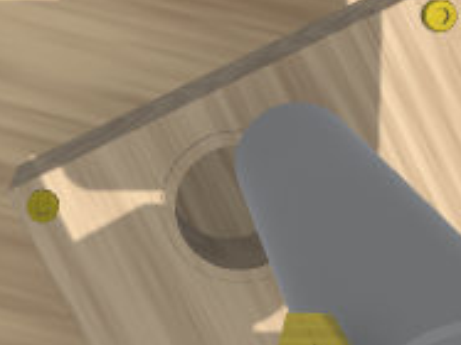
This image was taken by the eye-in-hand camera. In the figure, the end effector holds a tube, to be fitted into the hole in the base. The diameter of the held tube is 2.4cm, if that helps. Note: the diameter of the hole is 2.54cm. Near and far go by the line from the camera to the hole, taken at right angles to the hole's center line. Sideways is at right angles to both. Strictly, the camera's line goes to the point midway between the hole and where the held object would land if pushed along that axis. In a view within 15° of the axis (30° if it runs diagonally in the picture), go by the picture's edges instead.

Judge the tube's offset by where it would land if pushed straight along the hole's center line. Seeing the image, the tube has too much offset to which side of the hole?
The right
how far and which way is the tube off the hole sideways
14 mm right
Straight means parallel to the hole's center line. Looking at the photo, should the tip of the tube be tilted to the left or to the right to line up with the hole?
To the left.
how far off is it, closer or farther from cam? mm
closer, 3 mm
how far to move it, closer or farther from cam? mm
farther, 3 mm
